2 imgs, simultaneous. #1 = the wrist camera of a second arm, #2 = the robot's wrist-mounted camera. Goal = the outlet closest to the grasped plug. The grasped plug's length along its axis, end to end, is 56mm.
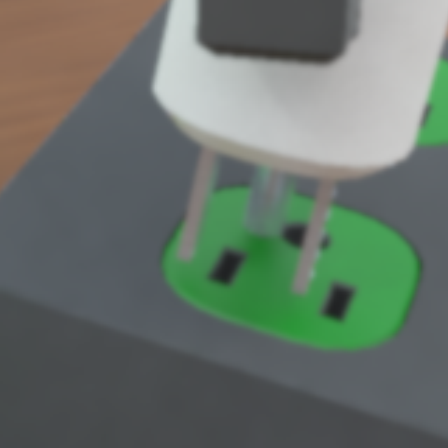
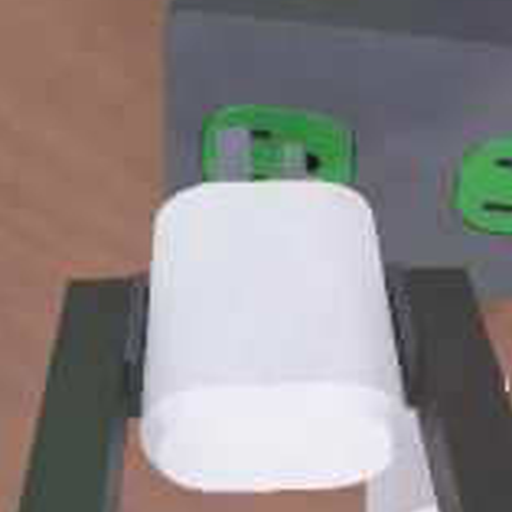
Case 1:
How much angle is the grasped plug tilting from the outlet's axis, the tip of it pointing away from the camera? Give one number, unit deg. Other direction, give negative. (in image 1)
-7.6
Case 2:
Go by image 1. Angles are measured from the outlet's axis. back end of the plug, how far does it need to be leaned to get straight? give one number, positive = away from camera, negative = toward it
-7.6°
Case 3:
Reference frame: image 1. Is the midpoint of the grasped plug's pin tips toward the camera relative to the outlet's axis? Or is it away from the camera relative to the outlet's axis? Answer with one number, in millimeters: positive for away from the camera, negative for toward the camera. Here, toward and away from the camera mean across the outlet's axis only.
-2.6
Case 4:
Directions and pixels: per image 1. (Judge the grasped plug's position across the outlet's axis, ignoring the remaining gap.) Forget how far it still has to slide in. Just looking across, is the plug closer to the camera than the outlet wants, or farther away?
closer
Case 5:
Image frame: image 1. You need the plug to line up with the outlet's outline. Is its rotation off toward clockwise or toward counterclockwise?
It's off toward counterclockwise.
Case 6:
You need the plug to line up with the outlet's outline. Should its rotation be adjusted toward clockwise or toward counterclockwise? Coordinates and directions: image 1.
It should be adjusted toward clockwise.
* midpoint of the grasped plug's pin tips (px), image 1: (252, 249)
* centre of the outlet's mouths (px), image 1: (293, 260)
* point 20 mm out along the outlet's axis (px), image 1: (330, 106)
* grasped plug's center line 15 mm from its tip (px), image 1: (283, 127)
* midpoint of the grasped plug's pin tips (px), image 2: (260, 150)
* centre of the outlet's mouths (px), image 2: (276, 160)
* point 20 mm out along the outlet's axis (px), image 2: (267, 245)
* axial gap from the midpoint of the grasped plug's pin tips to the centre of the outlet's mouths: 1.8 mm
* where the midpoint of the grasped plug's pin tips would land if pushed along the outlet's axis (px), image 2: (261, 143)
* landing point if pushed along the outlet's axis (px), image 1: (250, 263)
